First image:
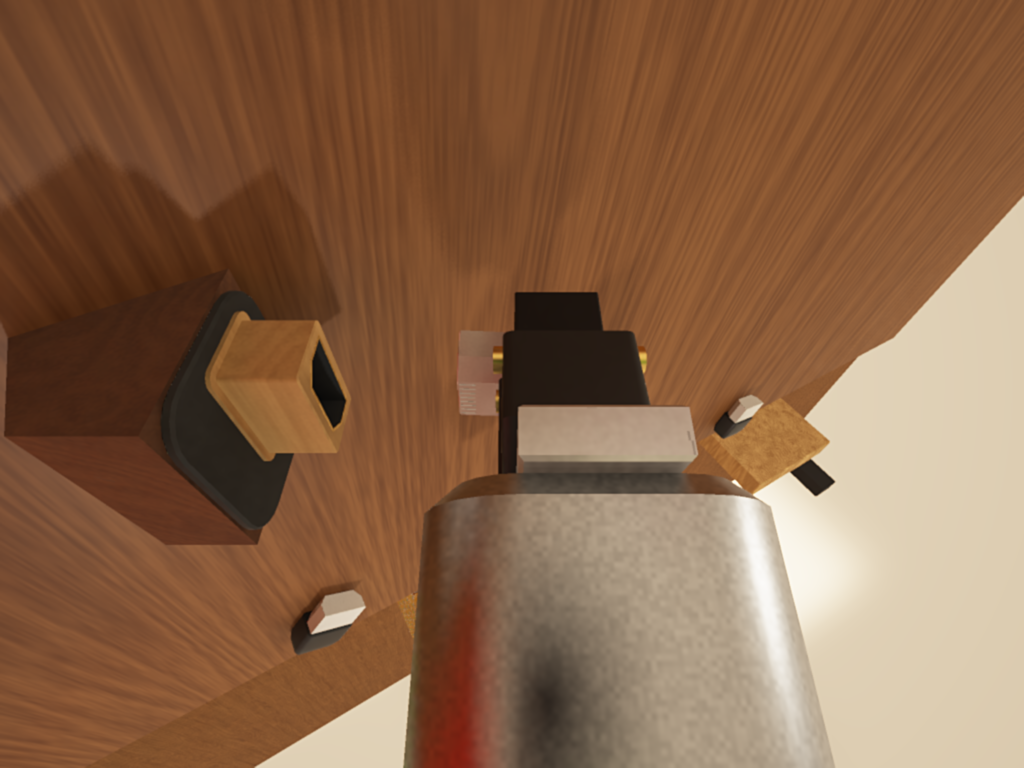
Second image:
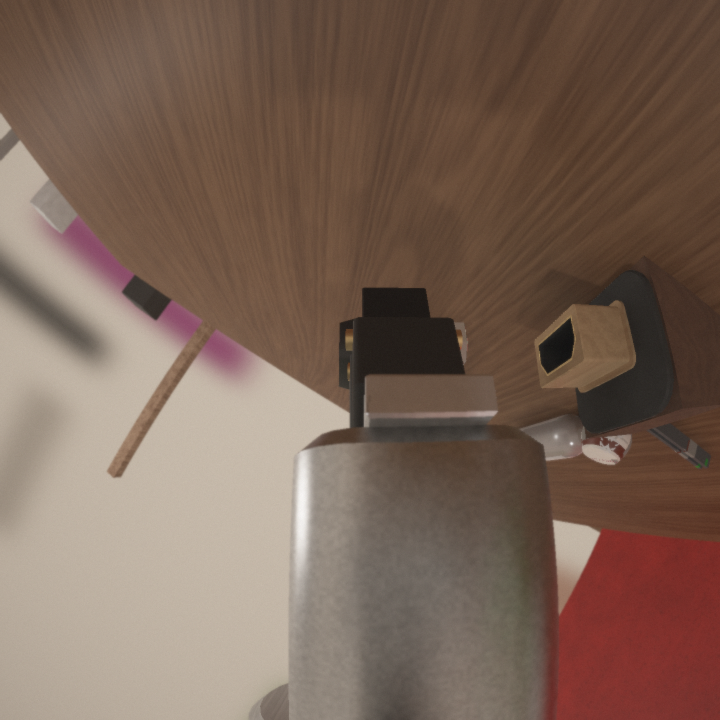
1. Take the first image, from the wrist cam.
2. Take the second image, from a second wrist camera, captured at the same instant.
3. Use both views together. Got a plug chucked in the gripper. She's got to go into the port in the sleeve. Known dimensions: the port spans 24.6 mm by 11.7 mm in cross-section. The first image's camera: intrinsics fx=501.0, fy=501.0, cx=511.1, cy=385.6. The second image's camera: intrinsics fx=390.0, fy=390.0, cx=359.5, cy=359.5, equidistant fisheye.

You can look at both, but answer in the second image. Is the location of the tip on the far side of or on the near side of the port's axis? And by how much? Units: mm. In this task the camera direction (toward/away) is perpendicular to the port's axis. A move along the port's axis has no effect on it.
5 mm to the far side
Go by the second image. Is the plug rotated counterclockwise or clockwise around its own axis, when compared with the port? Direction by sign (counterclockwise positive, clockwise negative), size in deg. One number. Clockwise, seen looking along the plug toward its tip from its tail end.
10
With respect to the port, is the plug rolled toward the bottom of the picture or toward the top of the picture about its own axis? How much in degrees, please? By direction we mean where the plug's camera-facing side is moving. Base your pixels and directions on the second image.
10° up
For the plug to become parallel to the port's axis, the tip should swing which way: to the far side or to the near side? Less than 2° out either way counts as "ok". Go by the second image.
Near side
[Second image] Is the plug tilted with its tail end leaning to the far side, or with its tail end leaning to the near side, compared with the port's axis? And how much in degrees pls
3° to the near side
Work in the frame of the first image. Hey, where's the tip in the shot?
(459, 378)
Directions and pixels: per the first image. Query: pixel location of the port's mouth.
(328, 390)
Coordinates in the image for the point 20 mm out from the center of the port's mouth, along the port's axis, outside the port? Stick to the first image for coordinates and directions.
(409, 390)
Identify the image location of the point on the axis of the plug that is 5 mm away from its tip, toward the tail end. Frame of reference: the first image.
(481, 379)
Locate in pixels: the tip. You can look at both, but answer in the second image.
(456, 358)
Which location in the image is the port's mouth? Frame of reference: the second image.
(556, 349)
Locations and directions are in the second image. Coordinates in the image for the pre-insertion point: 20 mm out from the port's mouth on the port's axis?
(500, 348)
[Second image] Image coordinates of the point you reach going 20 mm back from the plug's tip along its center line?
(394, 357)
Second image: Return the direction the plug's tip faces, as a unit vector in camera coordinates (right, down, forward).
[1.00, 0.01, 0.05]
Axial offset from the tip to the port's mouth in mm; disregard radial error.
33 mm
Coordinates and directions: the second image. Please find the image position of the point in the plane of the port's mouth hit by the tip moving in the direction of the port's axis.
(549, 358)
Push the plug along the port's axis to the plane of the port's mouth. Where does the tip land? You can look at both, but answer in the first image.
(320, 378)
